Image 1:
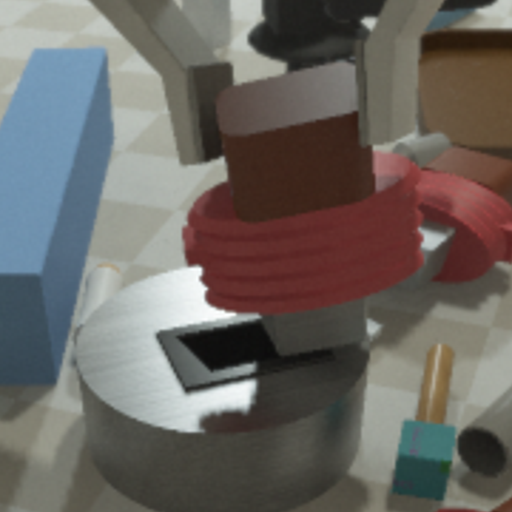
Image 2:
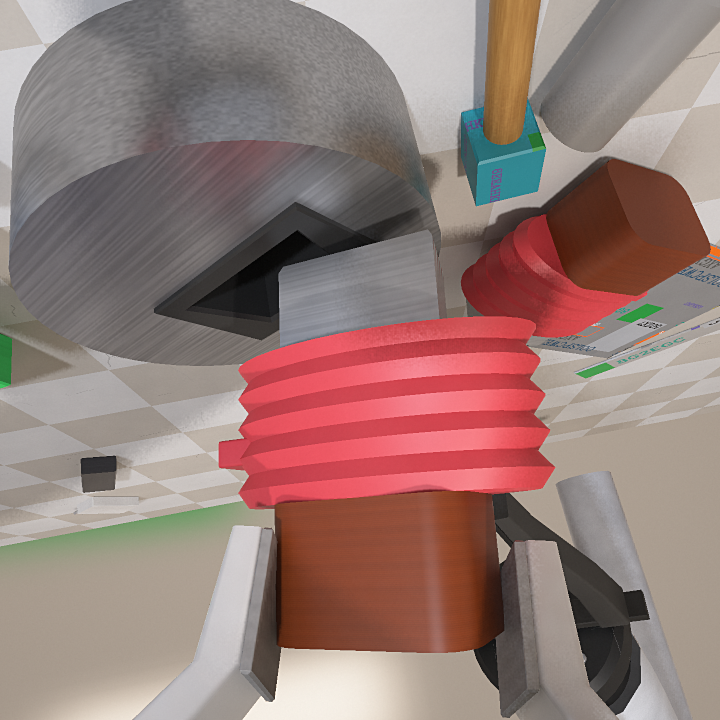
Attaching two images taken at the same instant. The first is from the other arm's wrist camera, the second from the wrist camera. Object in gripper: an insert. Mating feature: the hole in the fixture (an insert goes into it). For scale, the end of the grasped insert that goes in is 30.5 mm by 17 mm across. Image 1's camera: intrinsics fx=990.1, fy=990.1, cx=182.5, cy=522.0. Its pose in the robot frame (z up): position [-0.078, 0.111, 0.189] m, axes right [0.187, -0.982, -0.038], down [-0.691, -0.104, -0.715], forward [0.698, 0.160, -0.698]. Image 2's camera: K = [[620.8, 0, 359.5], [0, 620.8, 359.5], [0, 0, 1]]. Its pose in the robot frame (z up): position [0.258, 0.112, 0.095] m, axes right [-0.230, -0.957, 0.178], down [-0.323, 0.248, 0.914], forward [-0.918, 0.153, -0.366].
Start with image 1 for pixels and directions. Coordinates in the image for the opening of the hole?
[243, 342]

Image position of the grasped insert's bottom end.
[318, 330]

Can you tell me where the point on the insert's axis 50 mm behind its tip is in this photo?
[297, 161]

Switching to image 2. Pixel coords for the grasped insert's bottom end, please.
[370, 264]

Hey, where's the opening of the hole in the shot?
[276, 286]

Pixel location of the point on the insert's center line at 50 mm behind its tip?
[387, 536]

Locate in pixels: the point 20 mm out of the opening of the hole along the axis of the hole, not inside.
[289, 377]

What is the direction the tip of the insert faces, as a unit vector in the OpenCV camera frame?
[-0.05, -0.96, 0.26]

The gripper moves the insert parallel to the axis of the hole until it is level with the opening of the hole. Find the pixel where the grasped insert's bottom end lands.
[367, 250]

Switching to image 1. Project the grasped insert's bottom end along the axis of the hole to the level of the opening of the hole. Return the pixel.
[318, 340]

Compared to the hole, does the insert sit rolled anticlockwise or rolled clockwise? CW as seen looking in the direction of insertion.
clockwise

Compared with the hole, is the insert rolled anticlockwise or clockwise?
clockwise

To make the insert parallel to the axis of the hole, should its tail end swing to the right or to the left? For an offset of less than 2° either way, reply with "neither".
right

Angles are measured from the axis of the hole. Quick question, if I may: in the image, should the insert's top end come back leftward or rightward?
It should come back 9° rightward.

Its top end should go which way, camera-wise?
Away from the camera.

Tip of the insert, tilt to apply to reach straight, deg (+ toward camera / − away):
4°

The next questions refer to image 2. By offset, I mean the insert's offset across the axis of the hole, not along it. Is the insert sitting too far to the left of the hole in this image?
No

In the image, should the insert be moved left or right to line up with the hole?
Left

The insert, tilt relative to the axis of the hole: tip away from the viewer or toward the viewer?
toward
